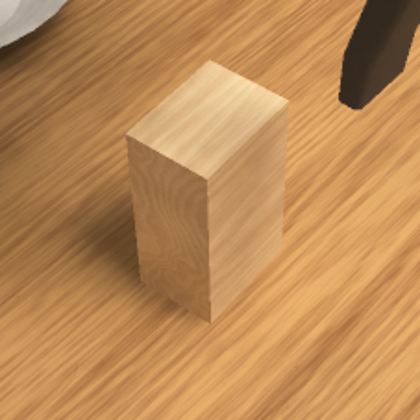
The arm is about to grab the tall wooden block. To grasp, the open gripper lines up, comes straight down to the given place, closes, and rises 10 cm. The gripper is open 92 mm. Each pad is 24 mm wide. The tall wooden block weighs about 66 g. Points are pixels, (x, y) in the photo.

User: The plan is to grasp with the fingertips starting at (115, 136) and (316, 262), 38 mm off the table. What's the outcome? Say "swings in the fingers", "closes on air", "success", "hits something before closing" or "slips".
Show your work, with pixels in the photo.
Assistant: Way in: clear.
The fingers overlap it by 39 mm from their tips.
Width at the pads: 33 mm
Once gripped, the pads press on it head-on.
Weight: about 66 g
Center of mass: (210, 196), 1 mm horizontally from the middle of where it's gripped
The pads can hold that.
Answer: success
